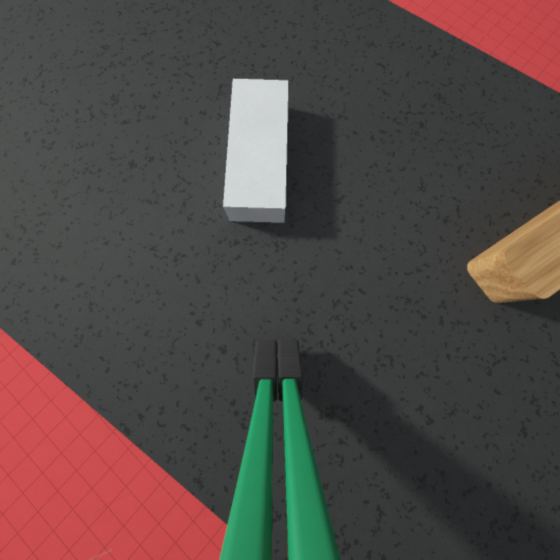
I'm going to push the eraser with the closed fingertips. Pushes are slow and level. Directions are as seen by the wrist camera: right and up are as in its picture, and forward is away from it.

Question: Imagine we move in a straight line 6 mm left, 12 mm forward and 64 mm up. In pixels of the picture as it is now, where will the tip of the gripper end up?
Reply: (262, 188)

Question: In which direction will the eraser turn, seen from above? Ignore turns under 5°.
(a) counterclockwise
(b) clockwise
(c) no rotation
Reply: c

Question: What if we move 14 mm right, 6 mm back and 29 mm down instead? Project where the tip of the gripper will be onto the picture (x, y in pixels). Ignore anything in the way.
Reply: (318, 441)
